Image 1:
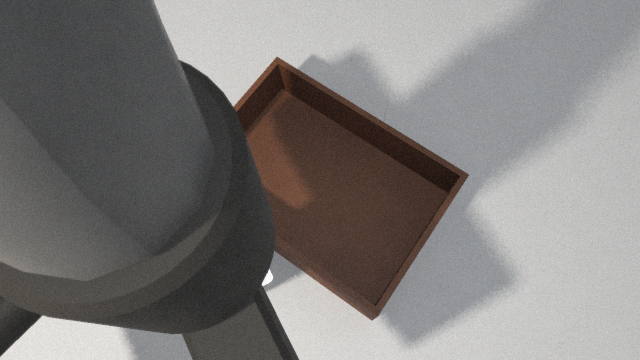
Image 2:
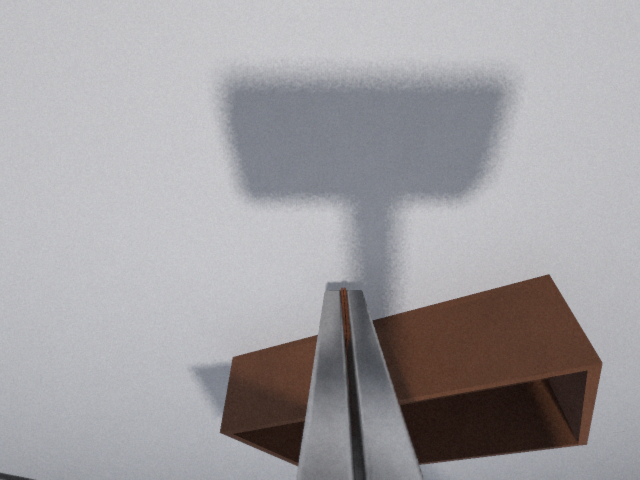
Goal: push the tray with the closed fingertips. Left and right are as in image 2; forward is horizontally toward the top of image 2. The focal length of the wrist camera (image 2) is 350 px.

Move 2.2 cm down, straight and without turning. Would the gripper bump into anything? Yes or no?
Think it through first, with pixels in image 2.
Path of the gripper's tip: [342, 299] to [339, 256]
Height above the table: 0.7 cm to -1.4 cm
After 0.9 cm, a finger hits the table at [344, 270].
Answer: Yes
